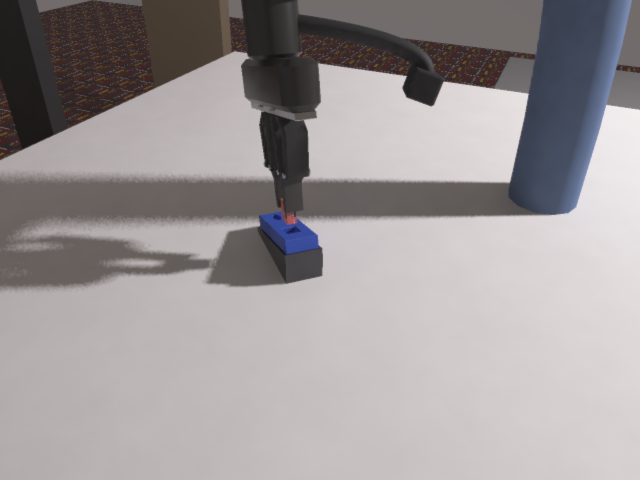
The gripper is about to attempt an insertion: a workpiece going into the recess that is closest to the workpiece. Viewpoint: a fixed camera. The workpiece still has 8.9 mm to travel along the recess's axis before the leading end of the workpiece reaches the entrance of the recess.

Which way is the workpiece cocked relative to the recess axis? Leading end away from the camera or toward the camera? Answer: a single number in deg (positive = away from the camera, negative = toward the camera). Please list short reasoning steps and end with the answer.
If it were straight, the workpiece would be seen about 73° from end-on
It's seen about 68° from end-on
Its back end leans 73 - 68 = 5° toward the camera, so its leading end points away from the camera
Answer: 5
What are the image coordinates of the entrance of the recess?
[290, 229]
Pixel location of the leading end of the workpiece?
[289, 221]
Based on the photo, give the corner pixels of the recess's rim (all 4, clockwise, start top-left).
[281, 228], [294, 226], [300, 231], [287, 233]
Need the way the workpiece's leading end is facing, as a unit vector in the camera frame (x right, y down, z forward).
[0.07, 0.90, 0.42]
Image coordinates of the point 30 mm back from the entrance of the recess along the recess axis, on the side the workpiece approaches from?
[287, 198]
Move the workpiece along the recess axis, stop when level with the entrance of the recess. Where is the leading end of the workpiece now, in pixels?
[290, 230]
